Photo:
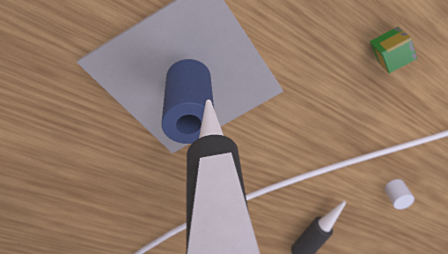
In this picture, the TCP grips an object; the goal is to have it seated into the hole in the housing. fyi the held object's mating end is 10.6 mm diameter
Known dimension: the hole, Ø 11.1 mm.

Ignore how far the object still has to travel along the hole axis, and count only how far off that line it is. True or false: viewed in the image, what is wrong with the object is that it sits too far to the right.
True
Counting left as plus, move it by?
8.5 mm
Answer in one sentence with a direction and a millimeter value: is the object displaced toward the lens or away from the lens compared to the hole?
It is displaced 19.0 mm toward the lens.
